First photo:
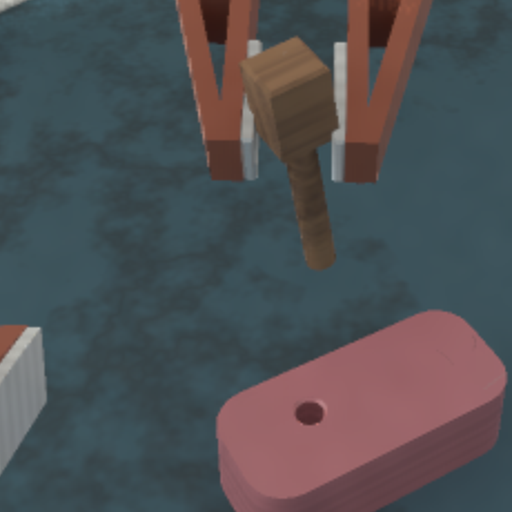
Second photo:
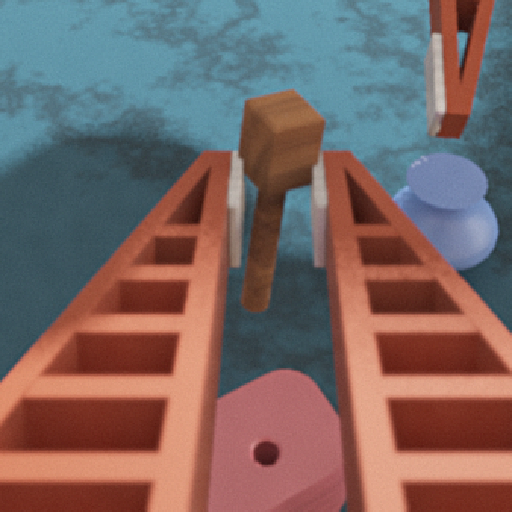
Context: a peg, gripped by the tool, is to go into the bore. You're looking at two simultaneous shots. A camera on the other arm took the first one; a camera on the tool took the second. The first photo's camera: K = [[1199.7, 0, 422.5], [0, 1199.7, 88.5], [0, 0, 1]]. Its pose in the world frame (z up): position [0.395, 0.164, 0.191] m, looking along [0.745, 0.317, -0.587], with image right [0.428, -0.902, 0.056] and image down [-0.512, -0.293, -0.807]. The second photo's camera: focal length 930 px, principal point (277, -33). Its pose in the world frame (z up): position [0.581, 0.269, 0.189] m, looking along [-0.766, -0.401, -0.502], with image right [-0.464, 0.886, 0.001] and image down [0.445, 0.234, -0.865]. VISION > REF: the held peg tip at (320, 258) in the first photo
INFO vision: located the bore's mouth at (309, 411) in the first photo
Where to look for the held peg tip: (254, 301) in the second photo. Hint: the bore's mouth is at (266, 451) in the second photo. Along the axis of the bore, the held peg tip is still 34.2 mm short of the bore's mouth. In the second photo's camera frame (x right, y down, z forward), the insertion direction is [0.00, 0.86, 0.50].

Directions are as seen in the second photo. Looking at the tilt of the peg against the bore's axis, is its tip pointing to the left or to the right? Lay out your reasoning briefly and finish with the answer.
Tip at (254, 301)
30 mm back along its center line: (281, 136)
If it were straight, that would be at (252, 147)
The difference has a component of 29.2 px to the right
At about 7.44 px/mm, that's 29.2 / 7.44 = 3.9 mm
Its rear end leans asin(3.9 / 30) = 7° that way, so its tip points to the left
Answer: Left
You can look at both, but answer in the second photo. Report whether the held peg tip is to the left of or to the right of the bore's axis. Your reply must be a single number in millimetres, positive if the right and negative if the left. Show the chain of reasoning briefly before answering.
Tip at (254, 301), bore at (266, 451)
Gap along the axis ≈ 34.2 mm
Pushed straight in, it lands at (257, 441)
Its miss has a component of 8.9 px to the left
Scale that way ≈ 6.0 px/mm
Offset = 8.9 / 6.0 = 1.5 mm
Answer: -1.5
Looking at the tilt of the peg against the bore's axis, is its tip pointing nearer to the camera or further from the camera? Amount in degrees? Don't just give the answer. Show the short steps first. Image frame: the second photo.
If it were straight, the peg would be seen about 40° from end-on
It's seen about 45° from end-on
Its rear end leans 45 - 40 = 5° further from the camera, so its tip points nearer to the camera
Answer: Nearer, 5 degrees
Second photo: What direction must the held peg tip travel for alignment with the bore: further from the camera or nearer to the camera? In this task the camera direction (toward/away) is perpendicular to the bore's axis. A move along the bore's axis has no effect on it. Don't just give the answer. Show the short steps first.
The second photo: tip at (254, 301), bore at (266, 451)
The first photo: tip at (320, 258), bore at (309, 411)
Let g be the gap along the axis, d the offset away from the second photo's camera, and s the offset to the right in the second photo
s ≈ -1.5 mm
In the second photo it looks 19.9 mm out along the axis: 0.53 g + 0.84 d + 0.01 s = 19.9
In the first photo it looks 20.0 mm out along the axis: 0.63 g - 0.78 d + 0.01 s = 20.0
Solving: g = 34.3 mm, d = 2.1 mm
Answer: Nearer
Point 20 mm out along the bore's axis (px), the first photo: (309, 320)
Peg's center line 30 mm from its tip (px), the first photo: (289, 93)
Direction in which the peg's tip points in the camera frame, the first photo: [0.07, 0.75, 0.66]
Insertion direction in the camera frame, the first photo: [-0.06, 0.81, 0.59]
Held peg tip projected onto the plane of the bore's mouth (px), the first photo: (319, 420)
